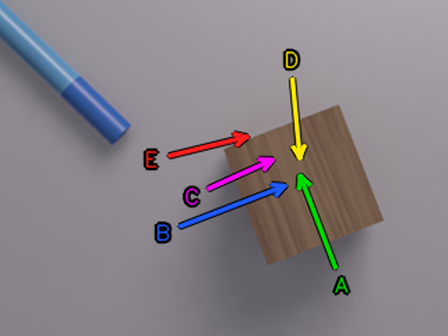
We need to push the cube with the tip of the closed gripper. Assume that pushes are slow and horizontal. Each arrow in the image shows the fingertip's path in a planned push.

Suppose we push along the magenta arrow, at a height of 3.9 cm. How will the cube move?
It slides, and turns clockwise by about 30° (seen from above).
